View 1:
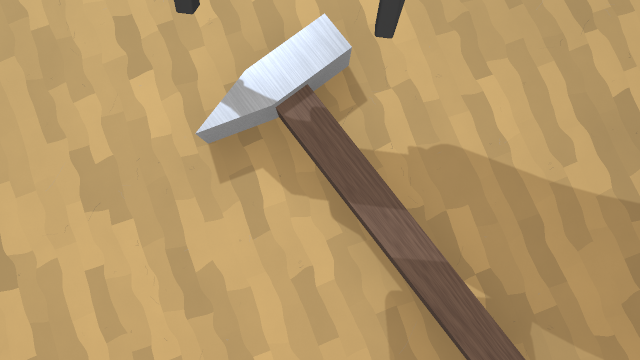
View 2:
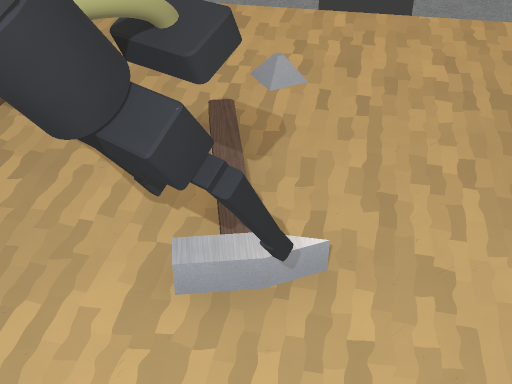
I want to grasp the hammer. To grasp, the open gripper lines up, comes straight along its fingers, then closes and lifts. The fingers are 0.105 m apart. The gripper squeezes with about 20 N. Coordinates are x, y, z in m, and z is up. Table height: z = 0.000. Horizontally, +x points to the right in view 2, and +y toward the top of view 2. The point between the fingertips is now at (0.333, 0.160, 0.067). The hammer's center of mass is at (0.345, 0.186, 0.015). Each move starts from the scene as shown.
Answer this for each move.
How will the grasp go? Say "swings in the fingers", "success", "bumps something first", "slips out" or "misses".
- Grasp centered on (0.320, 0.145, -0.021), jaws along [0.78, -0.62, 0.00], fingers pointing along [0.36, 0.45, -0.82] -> bumps something first
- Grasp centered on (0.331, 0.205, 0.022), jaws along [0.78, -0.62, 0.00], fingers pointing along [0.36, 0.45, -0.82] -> bumps something first
